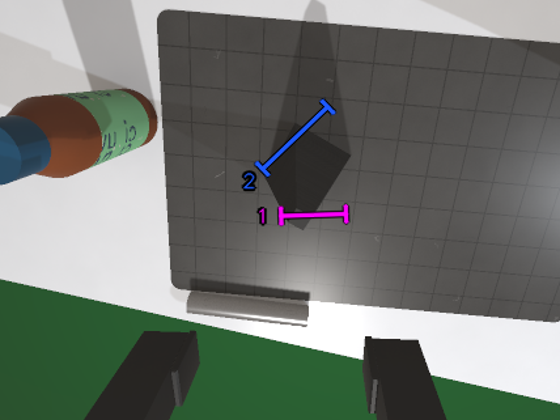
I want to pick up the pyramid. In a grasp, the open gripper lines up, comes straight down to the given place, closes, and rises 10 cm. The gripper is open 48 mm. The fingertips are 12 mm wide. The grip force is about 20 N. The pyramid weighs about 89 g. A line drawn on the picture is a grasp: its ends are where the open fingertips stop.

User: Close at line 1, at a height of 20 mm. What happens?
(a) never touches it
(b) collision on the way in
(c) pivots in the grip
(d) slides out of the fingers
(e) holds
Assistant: d
